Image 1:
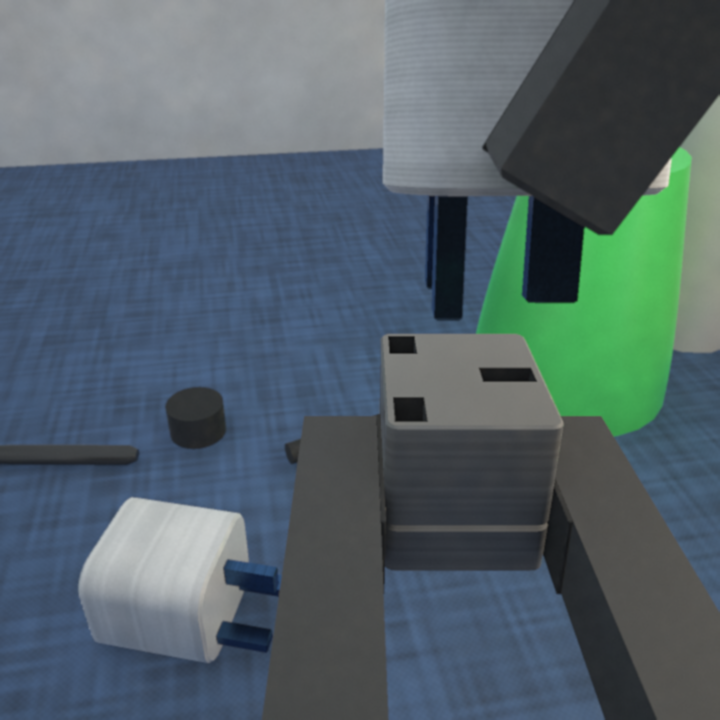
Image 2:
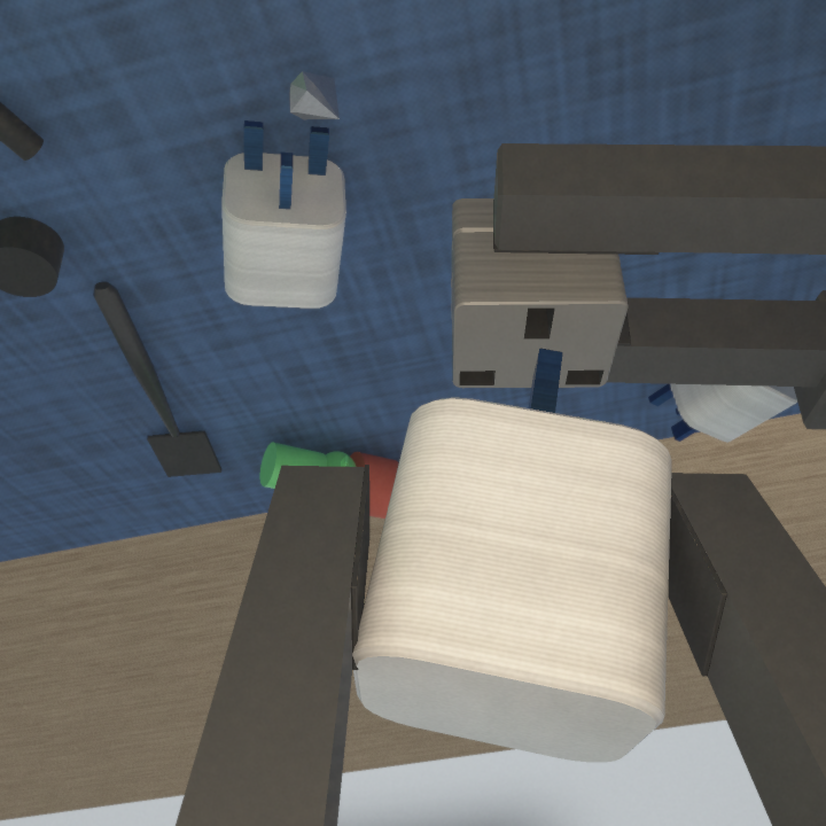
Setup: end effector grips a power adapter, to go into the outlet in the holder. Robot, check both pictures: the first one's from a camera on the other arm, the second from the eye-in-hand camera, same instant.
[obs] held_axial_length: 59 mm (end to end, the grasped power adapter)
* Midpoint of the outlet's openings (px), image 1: (462, 374)
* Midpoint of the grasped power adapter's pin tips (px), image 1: (501, 300)
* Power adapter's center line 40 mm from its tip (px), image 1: (518, 25)
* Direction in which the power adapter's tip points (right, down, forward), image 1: [0.00, 0.96, 0.30]
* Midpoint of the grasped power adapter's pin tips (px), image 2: (541, 387)
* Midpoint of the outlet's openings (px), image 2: (535, 348)
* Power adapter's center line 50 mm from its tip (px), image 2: (504, 655)
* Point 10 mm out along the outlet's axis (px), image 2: (538, 390)
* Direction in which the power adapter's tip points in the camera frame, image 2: [0.20, -0.81, 0.55]
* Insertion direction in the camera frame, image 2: [0.01, -0.83, 0.56]
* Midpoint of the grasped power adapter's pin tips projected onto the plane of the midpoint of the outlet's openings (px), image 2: (536, 331)
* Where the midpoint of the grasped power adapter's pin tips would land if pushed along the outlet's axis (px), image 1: (493, 373)
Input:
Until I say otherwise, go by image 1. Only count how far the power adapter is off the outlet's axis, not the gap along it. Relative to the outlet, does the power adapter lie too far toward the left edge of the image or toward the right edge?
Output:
It lies too far toward the right edge.
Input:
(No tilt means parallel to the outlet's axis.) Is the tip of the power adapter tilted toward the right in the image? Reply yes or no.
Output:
yes
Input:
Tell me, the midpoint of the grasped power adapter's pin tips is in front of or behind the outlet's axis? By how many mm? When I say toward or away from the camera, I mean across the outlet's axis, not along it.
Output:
Behind, 1.3 mm
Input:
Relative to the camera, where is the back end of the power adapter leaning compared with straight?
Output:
Away from the camera
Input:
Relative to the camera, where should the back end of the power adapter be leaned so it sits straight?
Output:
Toward the camera
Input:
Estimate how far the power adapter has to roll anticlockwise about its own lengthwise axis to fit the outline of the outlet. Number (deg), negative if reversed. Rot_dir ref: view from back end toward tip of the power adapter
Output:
+2
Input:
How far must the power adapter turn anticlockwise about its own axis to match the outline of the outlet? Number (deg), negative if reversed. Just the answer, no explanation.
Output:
+2
